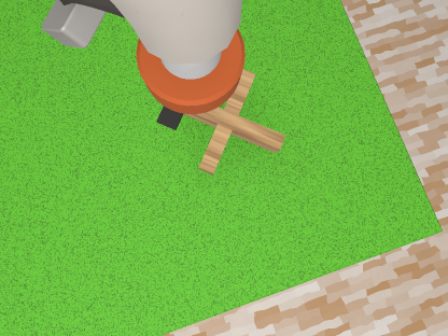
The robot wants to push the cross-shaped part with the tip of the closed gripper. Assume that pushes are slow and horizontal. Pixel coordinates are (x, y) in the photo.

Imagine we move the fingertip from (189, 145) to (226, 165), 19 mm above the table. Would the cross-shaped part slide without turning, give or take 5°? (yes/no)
no
